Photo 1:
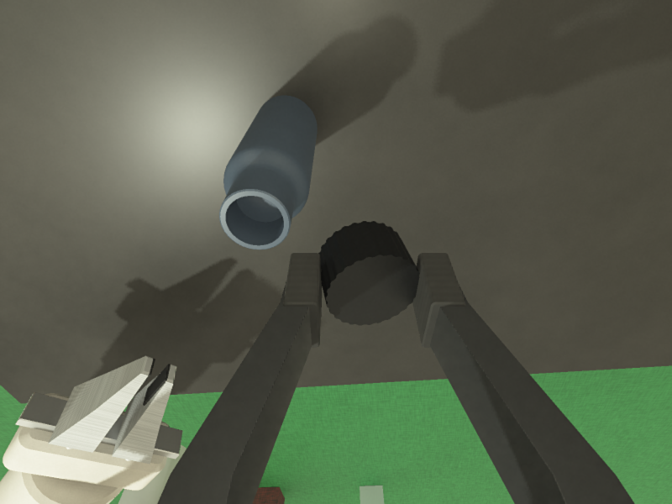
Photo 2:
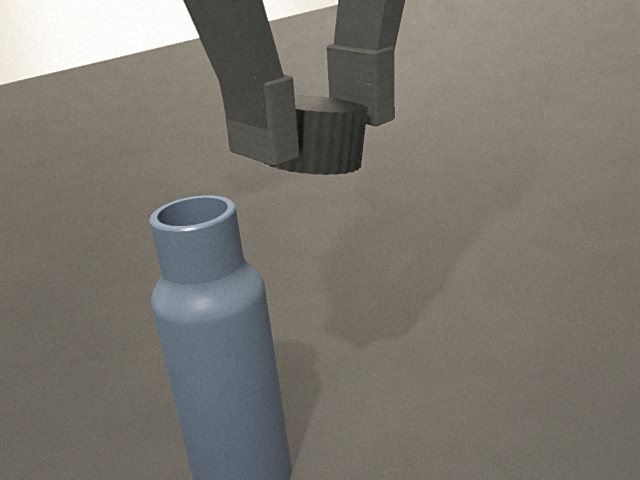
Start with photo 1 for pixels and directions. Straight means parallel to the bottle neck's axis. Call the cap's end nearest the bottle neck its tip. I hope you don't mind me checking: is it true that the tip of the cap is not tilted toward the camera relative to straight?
No
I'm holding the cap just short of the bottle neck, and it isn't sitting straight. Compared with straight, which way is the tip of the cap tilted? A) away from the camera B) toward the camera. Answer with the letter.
B
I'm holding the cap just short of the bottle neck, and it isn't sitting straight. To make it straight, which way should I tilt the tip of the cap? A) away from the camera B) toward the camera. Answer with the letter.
A
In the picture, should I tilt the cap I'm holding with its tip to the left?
No
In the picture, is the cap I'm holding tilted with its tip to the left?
Yes
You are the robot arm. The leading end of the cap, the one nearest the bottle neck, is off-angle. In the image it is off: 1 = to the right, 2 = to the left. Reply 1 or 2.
2
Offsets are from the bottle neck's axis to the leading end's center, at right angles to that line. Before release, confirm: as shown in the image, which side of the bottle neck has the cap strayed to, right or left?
Right
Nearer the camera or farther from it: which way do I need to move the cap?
Nearer the camera.
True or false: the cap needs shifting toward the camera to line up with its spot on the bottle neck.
True
